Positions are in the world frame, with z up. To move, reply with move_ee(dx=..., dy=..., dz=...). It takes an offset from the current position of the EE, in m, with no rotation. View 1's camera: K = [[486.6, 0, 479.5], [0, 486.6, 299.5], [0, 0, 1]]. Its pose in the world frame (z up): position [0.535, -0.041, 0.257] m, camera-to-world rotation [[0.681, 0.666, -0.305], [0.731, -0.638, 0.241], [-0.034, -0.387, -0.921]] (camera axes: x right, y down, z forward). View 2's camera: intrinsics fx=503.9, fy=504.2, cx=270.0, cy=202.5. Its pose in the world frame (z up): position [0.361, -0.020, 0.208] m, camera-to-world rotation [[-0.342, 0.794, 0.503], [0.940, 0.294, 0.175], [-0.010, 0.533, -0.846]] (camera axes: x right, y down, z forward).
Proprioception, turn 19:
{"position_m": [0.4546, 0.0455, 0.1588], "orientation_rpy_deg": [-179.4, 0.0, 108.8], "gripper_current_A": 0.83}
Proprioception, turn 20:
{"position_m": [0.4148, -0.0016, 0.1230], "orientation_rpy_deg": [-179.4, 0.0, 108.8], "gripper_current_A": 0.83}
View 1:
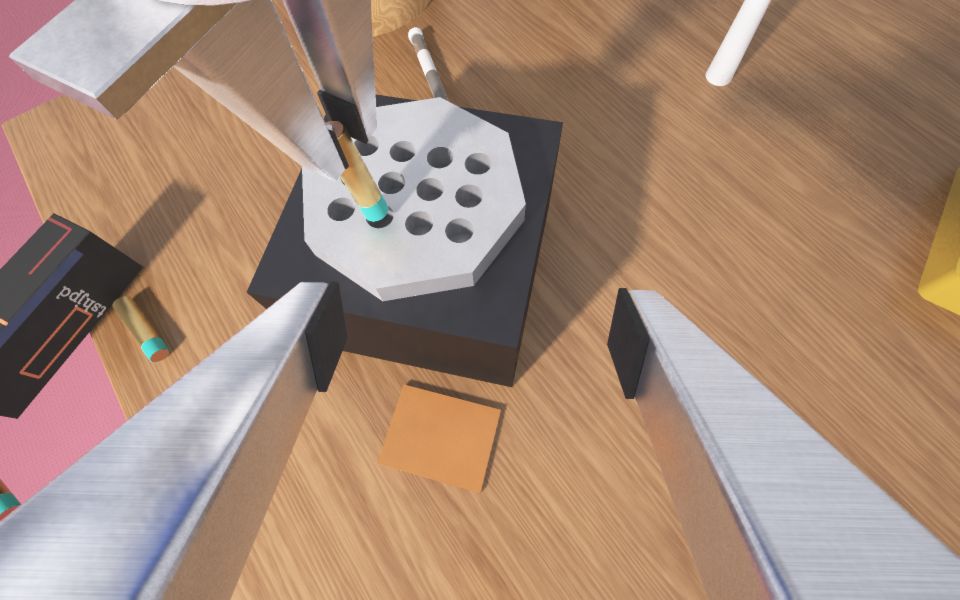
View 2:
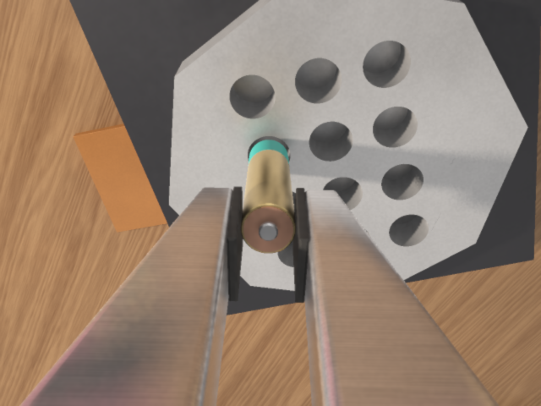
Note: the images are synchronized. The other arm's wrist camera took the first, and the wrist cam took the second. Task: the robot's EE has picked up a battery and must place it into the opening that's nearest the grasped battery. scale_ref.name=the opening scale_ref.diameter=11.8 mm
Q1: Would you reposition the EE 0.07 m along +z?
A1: move_ee(dx=0.0000, dy=0.0000, dz=0.0700)
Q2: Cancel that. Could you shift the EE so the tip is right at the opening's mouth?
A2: move_ee(dx=0.0007, dy=0.0002, dz=-0.0030)
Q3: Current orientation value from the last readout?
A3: [-179.4, 0.0, 108.8]
